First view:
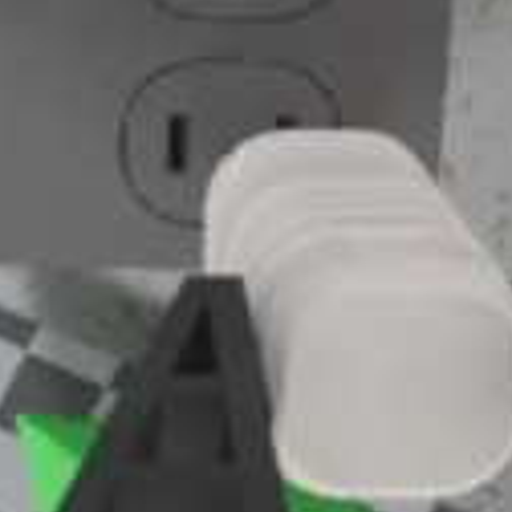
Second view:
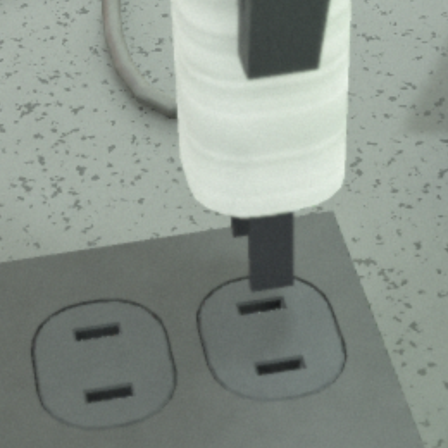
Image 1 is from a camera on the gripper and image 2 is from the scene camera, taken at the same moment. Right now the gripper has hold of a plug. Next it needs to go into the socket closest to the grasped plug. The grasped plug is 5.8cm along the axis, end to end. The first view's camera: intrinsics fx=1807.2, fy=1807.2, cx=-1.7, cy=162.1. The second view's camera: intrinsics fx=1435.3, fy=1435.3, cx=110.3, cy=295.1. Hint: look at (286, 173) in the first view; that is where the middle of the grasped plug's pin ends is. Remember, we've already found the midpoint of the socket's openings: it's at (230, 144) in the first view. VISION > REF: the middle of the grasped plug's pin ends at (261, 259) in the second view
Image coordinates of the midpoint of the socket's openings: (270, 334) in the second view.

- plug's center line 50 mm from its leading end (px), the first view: (380, 352)
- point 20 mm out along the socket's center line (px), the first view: (244, 199)
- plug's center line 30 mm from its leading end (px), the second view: (259, 93)
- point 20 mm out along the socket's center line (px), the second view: (271, 240)
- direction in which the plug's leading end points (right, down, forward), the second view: [0.08, 0.74, 0.67]
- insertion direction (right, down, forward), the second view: [0.07, 0.70, 0.71]
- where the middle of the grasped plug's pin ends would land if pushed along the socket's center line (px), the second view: (261, 309)
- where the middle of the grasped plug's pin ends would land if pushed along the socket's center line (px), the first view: (276, 144)
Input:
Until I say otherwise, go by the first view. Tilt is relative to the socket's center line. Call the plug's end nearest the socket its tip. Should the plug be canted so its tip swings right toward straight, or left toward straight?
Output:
Right
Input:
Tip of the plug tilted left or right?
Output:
Left
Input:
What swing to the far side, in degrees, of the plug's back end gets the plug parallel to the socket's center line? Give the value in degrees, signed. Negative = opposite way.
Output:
-1.1
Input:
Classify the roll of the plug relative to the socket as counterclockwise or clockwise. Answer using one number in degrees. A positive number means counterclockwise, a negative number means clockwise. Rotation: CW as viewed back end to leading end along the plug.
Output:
0.0
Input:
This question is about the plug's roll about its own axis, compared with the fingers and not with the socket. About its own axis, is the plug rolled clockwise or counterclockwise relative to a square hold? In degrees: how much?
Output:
0.0 degrees
